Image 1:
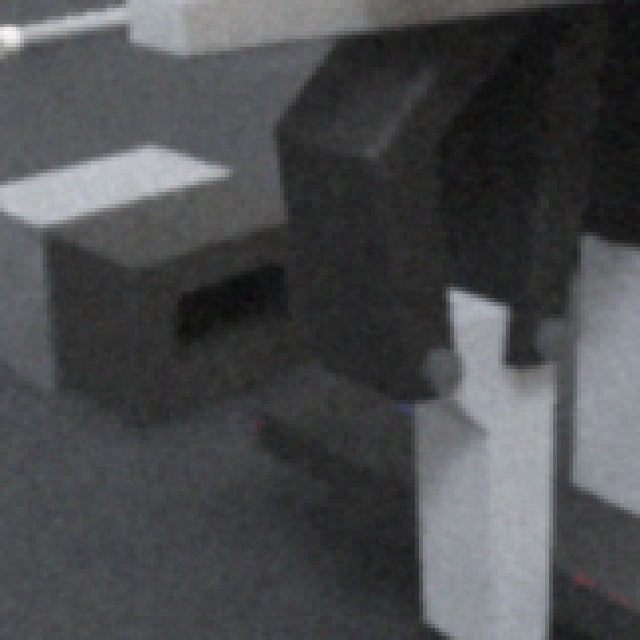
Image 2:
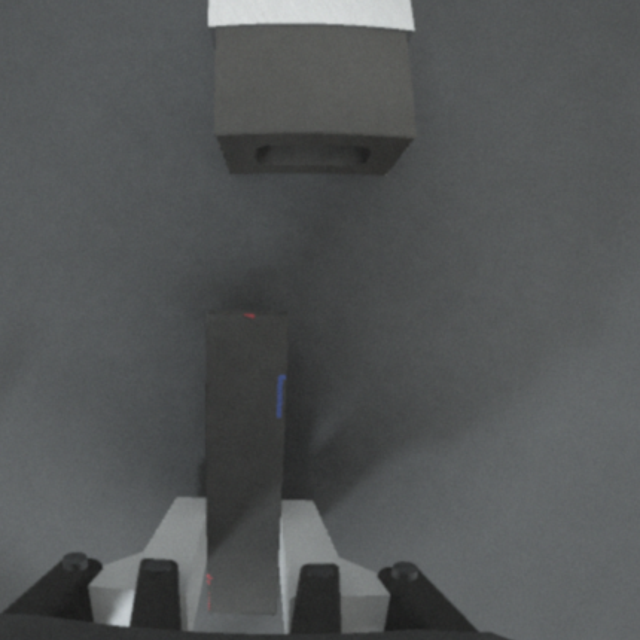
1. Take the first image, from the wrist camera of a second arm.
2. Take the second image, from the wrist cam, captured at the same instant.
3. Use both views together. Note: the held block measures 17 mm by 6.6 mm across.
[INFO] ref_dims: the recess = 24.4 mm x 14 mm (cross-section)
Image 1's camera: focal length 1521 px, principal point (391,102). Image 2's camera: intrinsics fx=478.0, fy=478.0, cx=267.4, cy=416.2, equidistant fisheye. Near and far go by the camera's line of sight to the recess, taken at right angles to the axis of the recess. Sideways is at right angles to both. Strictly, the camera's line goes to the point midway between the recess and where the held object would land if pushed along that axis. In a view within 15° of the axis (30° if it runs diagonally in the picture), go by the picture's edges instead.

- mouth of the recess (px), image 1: (234,315)
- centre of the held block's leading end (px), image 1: (301,410)
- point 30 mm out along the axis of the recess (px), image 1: (353,366)
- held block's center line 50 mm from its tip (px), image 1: (552,540)
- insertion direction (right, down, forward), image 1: [-0.69, -0.16, 0.71]
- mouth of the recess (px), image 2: (312,155)
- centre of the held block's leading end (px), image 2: (248,310)
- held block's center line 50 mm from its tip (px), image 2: (243,528)
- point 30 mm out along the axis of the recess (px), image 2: (314,290)
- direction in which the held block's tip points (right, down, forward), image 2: [0.03, -0.98, -0.21]
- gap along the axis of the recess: 34 mm
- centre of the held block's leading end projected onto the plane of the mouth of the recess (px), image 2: (246,158)
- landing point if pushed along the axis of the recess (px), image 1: (165,346)

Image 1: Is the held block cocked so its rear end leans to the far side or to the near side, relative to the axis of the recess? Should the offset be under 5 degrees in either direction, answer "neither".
neither

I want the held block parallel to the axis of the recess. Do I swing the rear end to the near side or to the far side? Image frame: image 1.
far side

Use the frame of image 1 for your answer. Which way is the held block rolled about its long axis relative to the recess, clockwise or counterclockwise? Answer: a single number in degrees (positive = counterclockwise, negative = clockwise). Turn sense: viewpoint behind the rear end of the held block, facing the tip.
-3

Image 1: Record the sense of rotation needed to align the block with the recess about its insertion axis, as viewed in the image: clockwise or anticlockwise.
anticlockwise

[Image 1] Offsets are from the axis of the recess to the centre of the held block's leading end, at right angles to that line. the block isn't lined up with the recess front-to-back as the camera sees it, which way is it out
forward, toward the camera

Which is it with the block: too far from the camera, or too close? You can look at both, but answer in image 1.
Too close to the camera, 11 mm.

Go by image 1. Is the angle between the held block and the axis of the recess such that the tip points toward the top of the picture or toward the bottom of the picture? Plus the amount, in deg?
up, 1 degree

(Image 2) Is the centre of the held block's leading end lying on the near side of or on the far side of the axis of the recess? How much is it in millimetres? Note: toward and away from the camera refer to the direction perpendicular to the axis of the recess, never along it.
far side, 1 mm

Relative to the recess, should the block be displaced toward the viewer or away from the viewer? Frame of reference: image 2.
Toward the viewer
